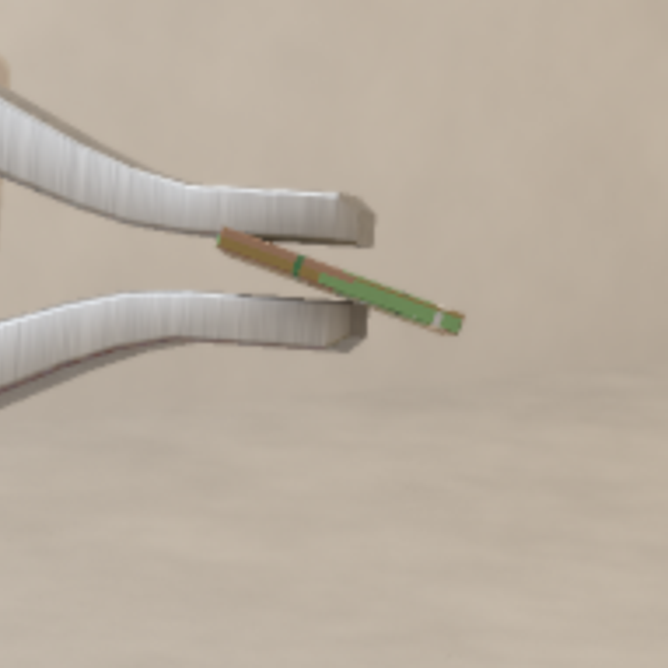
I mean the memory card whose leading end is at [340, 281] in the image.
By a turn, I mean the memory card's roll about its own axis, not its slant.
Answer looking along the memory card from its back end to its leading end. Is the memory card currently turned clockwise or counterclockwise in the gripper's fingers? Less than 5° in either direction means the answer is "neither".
counterclockwise
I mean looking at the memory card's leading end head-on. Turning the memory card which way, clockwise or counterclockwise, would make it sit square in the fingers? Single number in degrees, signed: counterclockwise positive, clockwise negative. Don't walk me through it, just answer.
+16
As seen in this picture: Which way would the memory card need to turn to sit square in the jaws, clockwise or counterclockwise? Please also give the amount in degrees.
16° counterclockwise
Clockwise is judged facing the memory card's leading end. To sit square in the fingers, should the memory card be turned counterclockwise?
yes
